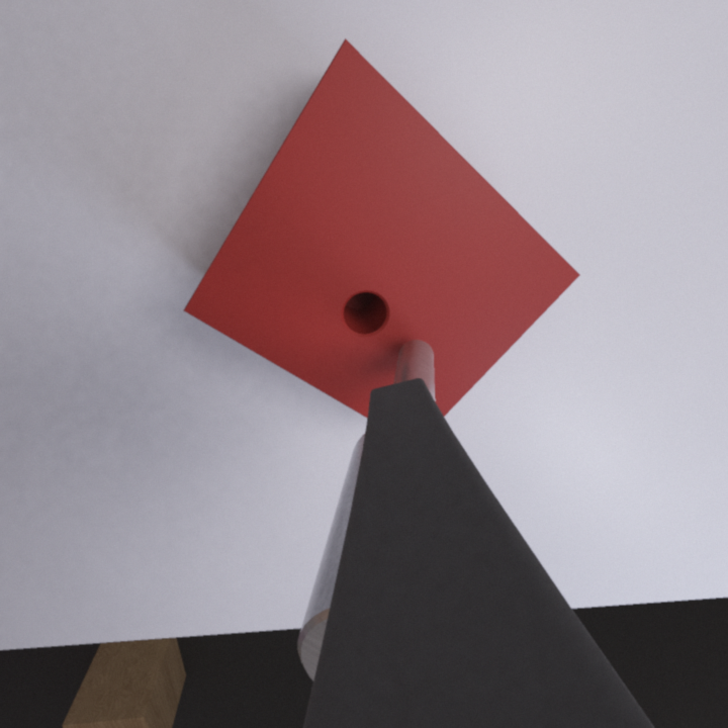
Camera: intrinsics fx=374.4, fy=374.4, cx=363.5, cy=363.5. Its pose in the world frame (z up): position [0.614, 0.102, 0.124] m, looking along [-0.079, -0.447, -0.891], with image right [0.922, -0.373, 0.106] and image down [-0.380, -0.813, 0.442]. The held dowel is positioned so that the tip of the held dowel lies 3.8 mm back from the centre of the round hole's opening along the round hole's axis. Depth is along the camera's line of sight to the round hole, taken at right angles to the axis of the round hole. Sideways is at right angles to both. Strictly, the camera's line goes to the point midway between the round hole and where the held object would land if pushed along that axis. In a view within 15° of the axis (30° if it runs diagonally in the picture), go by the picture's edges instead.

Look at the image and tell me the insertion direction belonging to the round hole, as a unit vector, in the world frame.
[0.00, 0.00, -1.00]

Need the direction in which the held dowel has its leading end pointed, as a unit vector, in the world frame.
[0.23, -0.13, -0.97]

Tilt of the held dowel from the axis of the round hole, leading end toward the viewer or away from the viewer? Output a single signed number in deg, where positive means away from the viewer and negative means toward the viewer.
8

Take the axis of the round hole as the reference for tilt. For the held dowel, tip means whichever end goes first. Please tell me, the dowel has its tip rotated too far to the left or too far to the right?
Too far to the right.

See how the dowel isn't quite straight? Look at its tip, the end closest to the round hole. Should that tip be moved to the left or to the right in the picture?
Left

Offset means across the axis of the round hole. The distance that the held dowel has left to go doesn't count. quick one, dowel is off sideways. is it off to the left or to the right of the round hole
to the right

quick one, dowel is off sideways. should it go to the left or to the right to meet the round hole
to the left

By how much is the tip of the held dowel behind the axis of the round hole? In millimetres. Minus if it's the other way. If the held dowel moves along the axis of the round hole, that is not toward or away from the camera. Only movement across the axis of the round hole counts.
15.7

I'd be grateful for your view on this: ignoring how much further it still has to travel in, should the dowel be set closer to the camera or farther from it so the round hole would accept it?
closer

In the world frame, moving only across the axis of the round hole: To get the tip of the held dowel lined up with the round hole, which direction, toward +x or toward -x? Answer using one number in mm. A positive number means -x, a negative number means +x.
8.4

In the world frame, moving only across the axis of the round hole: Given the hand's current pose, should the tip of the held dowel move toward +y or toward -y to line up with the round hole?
+y

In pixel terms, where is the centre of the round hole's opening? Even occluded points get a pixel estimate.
[365, 314]

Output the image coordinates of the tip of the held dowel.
[416, 355]

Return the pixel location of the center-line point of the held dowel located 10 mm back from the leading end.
[414, 371]

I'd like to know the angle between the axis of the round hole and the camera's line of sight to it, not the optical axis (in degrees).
20

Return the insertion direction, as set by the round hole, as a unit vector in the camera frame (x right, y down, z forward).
[-0.11, -0.44, 0.89]

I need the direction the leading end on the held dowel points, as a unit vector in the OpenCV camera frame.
[0.15, -0.41, 0.90]

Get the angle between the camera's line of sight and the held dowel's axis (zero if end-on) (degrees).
23

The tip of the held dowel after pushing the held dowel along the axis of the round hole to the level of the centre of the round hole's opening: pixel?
[413, 350]
